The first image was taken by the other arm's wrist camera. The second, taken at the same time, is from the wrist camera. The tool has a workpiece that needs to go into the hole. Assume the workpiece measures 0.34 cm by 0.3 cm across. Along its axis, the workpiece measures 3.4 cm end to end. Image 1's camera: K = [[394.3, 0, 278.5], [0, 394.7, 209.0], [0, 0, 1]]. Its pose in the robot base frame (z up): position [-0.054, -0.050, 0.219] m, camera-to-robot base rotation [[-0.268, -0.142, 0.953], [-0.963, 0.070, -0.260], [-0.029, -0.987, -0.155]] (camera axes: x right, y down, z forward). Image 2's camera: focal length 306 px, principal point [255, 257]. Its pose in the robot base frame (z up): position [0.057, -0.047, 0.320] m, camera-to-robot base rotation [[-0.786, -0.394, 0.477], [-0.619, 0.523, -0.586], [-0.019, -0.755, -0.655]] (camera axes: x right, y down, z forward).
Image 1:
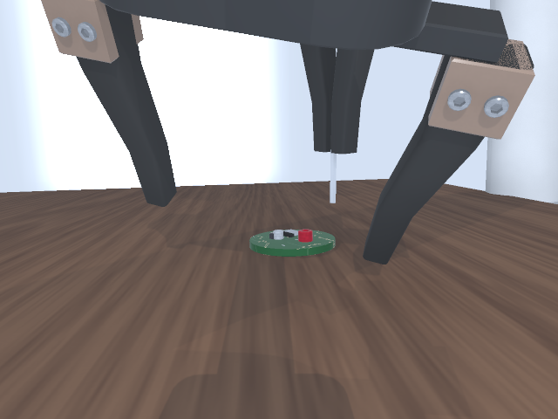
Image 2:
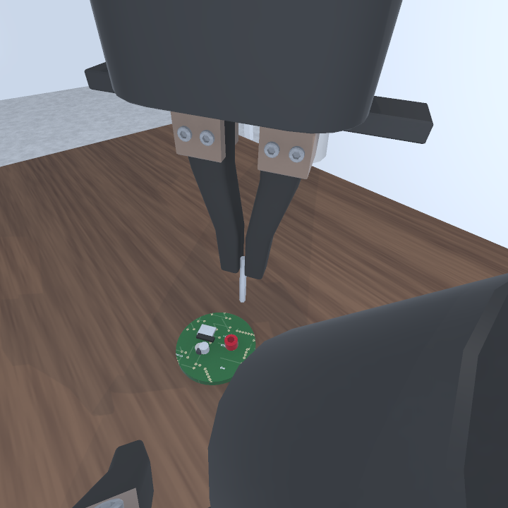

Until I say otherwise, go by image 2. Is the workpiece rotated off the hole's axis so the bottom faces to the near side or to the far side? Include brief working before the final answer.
Bottom at [242, 300]
30 mm back along its center line: [243, 263]
If it were straight, that would be at [239, 260]
The difference has a component of 3.3 px to the near side
At about 1.35 px/mm, that's 3.3 / 1.35 = 2.4 mm
Its back end leans asin(2.4 / 30) = 5° that way, so its bottom points to the far side
Answer: far side
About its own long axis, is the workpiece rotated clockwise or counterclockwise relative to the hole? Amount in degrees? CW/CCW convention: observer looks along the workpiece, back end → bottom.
Unclear from this view: somewhere between 13° clockwise and 30° counterclockwise. A closer look or another angle would help.
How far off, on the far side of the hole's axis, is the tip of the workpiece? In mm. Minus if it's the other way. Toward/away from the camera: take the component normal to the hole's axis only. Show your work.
Image 2: bottom at [242, 300], hole at [230, 339]
Image 1: bottom at [332, 202], hole at [305, 230]
Let g be the gap along the axis, d the offset away from image 2's camera, and s the offset to the right in image 2
s ≈ 8.3 mm
In image 2 it looks 20.0 mm out along the axis: 0.57 g + 0.82 d - 0.04 s = 20.0
In image 1 it looks 14.2 mm out along the axis: 0.98 g + 0.19 d - 0.09 s = 14.2
Solving: g = 12.1 mm, d = 16.4 mm
Answer: +16.4
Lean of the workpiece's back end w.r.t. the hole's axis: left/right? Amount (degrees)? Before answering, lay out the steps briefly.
Bottom at [242, 300]
30 mm back along its center line: [243, 263]
If it were straight, that would be at [239, 260]
The difference has a component of 3.4 px right
At about 2.04 px/mm, that's 3.4 / 2.04 = 1.7 mm
Its back end leans asin(1.7 / 30) = 3° that way, so its bottom points left
Answer: 3° right
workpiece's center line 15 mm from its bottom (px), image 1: [333, 174]
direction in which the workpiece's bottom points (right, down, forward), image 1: [0.02, 0.97, 0.25]
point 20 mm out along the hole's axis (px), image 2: [228, 316]
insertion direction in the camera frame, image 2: [0.02, 0.76, 0.66]
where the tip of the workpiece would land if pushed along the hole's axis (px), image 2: [243, 314]
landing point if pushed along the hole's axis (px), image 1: [333, 225]
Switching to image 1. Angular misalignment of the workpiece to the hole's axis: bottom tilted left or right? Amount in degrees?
1° left
